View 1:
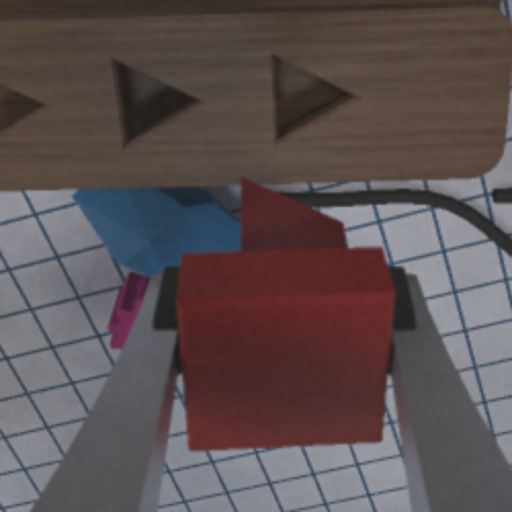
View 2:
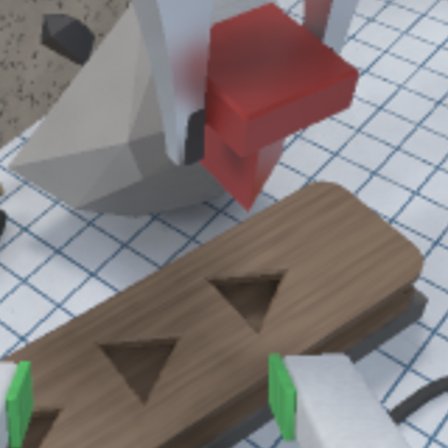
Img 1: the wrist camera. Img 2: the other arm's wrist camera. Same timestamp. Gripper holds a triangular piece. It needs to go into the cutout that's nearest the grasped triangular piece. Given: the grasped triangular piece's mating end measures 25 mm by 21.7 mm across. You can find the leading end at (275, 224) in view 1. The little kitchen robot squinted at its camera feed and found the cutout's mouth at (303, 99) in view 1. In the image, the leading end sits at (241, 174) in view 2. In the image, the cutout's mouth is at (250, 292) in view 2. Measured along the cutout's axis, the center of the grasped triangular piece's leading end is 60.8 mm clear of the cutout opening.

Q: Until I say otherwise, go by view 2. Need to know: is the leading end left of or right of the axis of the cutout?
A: Left
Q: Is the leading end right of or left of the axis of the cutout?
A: Left
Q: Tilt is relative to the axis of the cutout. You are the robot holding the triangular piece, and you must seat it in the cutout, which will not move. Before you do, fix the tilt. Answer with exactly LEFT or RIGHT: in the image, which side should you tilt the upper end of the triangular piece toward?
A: LEFT
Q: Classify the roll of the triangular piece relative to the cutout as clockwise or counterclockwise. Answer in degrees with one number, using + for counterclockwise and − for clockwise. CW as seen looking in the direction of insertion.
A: -2
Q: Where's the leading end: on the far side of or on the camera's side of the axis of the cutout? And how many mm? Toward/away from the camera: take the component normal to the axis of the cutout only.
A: Camera's side, 4.8 mm
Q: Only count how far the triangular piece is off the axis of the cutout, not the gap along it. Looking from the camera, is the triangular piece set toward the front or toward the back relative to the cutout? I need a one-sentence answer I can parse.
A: It is set toward the front.
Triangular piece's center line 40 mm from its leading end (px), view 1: (286, 377)
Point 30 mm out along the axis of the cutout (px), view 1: (305, 151)
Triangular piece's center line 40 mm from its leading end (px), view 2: (260, 56)
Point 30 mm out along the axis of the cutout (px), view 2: (255, 234)
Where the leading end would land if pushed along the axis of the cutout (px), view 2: (233, 302)
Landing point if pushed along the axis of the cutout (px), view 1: (278, 99)
